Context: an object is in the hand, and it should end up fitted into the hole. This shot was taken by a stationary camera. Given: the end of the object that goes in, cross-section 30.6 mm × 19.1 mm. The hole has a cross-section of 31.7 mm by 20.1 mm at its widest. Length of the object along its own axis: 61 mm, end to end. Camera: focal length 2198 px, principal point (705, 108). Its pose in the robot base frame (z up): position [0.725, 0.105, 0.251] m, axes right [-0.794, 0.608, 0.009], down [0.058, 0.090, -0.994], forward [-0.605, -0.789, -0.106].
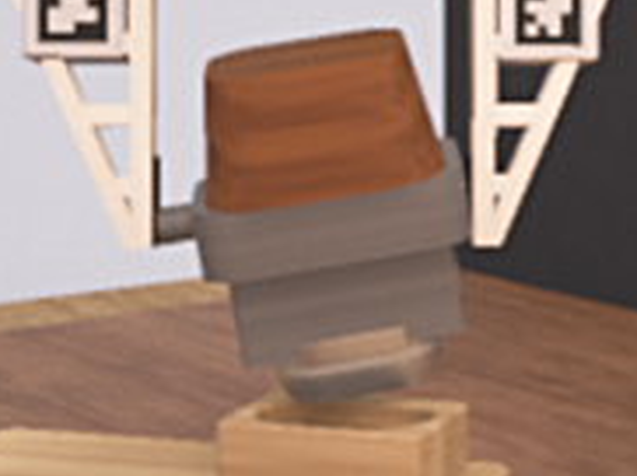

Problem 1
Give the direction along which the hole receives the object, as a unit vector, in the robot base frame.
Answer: [0.00, 0.00, -1.00]

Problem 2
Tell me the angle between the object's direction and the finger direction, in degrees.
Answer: 17°

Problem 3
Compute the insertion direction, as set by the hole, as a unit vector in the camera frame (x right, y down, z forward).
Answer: [-0.01, 0.99, 0.11]

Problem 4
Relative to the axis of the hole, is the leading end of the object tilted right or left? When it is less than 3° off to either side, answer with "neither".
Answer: Right

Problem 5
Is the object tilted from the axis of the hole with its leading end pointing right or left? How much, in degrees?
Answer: Right, 9°

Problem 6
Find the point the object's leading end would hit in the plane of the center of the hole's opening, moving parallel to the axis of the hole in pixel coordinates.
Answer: (362, 400)

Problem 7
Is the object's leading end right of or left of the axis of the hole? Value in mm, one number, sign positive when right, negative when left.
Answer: 3.2

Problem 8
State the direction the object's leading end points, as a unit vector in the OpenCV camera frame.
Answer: [0.13, 0.96, 0.23]

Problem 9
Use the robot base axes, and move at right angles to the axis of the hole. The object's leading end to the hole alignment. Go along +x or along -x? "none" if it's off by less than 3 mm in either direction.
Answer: +x

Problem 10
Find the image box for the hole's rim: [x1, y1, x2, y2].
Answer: [257, 397, 431, 428]

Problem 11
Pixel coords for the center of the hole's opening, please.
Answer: (344, 412)

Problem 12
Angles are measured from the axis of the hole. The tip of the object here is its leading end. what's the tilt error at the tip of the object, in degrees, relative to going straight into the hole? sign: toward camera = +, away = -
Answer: -6°

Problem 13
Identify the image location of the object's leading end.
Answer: (362, 380)

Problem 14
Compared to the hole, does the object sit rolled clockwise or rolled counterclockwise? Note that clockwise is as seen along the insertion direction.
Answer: Counterclockwise

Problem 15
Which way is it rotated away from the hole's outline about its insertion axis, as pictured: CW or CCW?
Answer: CCW

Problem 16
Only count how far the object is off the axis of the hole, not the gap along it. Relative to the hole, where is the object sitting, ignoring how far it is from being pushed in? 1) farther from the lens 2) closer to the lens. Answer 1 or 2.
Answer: 1

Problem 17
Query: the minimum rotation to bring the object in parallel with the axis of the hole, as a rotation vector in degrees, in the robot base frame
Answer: [1, -11, 0]

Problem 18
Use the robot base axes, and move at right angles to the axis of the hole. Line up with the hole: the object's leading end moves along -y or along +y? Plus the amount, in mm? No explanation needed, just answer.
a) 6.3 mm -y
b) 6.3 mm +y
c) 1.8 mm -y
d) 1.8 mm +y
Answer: b
